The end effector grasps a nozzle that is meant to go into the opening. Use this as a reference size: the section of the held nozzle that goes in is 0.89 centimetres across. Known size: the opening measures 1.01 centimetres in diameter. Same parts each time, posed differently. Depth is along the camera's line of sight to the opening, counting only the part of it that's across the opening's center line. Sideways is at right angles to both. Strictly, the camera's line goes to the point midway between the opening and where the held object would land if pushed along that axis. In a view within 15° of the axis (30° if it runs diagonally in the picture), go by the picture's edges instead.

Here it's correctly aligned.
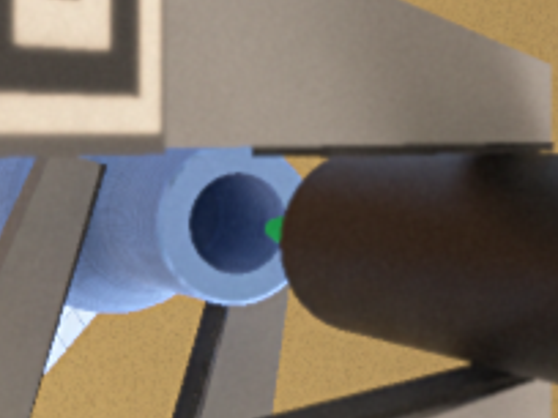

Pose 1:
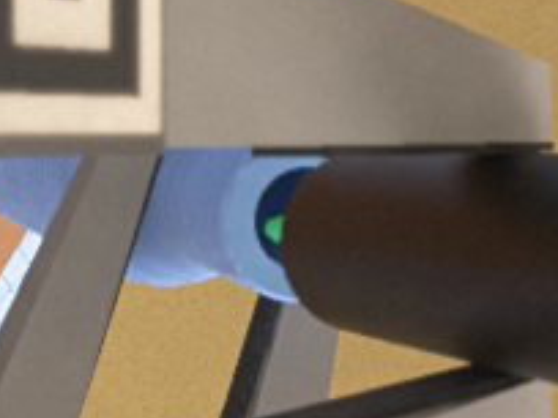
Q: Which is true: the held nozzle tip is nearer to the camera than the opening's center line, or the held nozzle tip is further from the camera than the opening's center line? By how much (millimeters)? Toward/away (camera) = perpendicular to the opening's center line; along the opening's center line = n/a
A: Nearer, 3.3 mm
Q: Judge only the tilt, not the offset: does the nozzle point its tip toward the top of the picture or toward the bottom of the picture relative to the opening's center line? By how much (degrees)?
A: Down, 4°
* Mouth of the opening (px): (304, 218)

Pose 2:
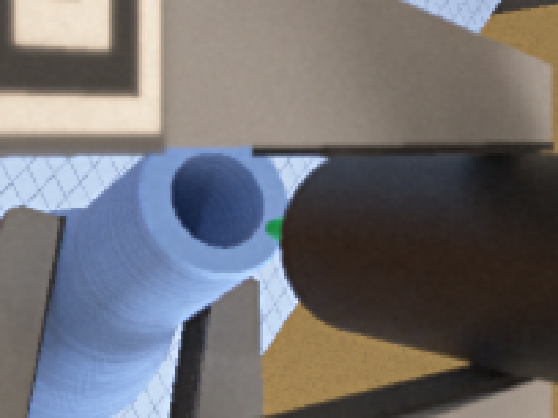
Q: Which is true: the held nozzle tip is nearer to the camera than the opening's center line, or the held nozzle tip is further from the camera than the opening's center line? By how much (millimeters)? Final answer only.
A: Nearer, 3.6 mm
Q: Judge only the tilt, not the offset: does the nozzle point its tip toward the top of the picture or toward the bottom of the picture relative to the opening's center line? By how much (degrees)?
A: Up, 14°
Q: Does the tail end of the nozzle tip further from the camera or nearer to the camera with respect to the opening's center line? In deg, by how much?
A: Nearer, 17°
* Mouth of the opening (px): (218, 199)

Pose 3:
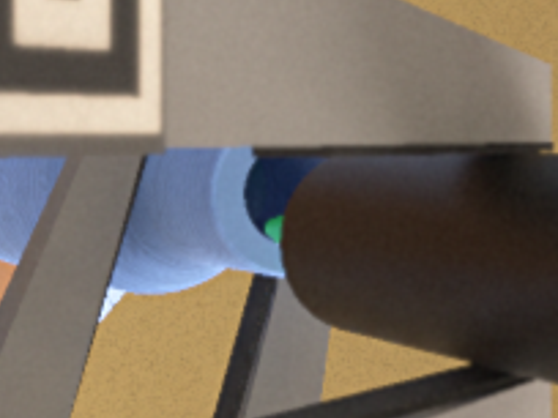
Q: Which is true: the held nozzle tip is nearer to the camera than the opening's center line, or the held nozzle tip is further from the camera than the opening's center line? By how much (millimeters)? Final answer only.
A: Nearer, 2.5 mm
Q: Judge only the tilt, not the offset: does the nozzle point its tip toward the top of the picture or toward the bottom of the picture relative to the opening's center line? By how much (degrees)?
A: 0°
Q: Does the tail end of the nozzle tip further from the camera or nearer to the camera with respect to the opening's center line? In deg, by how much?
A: 0°
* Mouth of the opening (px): (293, 193)
